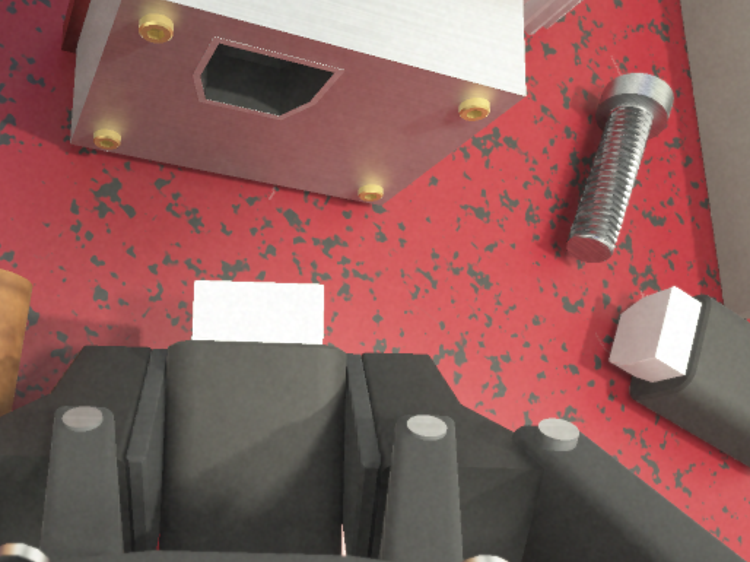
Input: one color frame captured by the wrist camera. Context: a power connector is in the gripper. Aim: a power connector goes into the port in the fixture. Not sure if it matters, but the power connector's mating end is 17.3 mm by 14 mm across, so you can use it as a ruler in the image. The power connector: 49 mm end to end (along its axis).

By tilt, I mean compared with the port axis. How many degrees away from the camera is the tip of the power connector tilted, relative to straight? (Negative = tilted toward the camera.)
-5°
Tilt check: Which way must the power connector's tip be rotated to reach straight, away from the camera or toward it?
The tip must be rotated 5° away from the camera.
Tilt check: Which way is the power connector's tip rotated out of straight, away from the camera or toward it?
The tip is rotated 5° toward the camera.
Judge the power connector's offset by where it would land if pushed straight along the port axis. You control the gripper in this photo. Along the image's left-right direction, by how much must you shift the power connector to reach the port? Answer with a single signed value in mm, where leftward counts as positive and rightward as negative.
+1 mm
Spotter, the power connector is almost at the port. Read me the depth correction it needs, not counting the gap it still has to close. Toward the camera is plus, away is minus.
-3 mm
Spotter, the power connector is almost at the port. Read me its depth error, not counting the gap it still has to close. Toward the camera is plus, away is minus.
+3 mm
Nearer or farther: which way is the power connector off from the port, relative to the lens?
Nearer
